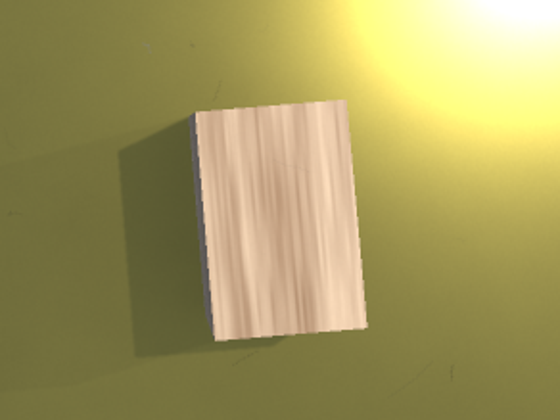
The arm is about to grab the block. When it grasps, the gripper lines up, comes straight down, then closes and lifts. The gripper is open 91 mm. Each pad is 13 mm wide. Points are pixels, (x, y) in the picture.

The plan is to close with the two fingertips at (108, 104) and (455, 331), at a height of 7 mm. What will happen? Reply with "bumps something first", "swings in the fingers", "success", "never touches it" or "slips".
success
